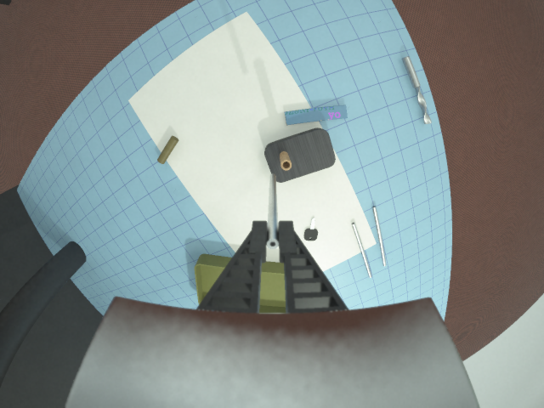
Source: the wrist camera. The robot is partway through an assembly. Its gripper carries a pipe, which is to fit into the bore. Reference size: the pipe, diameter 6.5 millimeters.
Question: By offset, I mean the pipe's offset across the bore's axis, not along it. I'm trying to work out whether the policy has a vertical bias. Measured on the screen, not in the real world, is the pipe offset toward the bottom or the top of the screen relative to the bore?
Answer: Bottom
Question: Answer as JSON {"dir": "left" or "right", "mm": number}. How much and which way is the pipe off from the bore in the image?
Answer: {"dir": "left", "mm": 13.8}
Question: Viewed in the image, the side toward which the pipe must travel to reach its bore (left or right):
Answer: Right
